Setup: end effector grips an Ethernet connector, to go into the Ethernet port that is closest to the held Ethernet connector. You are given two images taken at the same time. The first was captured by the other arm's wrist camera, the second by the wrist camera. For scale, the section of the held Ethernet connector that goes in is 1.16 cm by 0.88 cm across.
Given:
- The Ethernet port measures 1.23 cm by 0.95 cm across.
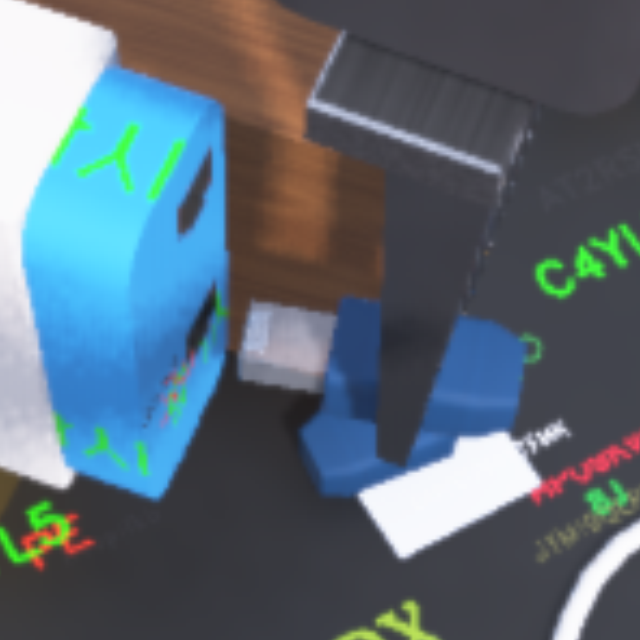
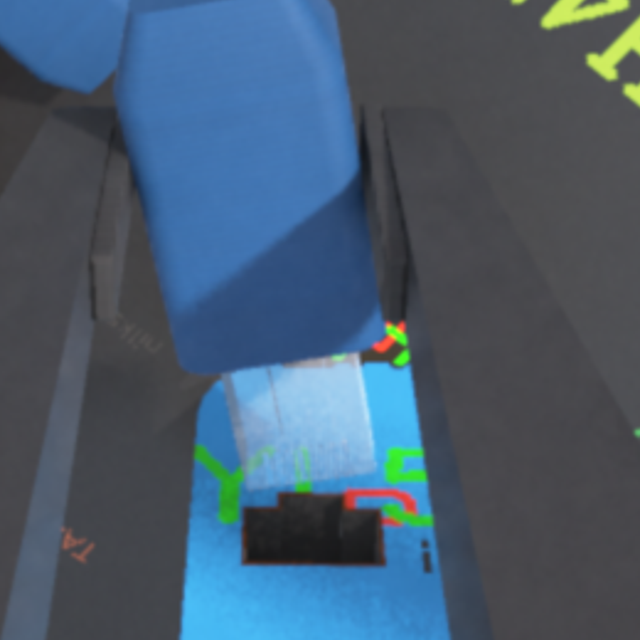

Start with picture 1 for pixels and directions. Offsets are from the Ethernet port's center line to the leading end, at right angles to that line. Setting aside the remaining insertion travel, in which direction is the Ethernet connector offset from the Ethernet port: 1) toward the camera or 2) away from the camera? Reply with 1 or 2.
2

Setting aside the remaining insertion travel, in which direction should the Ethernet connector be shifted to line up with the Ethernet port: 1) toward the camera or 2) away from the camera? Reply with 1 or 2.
1

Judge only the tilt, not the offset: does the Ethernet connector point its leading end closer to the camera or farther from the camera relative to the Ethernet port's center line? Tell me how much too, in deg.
5° closer

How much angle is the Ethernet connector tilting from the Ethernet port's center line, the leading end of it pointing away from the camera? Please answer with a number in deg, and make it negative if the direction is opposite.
-5

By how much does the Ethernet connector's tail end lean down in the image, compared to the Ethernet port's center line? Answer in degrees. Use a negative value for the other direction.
-9

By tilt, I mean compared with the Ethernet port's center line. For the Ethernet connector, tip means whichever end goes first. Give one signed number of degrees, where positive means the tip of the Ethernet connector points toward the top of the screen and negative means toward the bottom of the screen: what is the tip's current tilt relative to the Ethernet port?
-9
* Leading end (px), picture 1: (244, 339)
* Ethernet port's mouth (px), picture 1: (200, 322)
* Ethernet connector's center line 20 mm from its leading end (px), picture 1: (361, 359)
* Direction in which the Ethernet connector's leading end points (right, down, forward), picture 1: [-0.99, -0.17, 0.00]
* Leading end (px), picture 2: (310, 459)
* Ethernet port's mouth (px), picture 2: (312, 536)
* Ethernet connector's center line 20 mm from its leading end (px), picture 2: (272, 274)
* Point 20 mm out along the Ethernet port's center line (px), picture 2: (317, 354)
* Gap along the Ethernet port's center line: 7.7 mm
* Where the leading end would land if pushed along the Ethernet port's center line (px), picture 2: (308, 527)
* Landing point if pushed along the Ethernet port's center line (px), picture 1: (201, 324)

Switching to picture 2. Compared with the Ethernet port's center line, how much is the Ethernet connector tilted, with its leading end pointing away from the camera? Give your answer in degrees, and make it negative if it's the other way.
+1

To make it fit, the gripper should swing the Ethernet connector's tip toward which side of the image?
Left

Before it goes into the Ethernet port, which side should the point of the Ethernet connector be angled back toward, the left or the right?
It should be angled back toward the left.
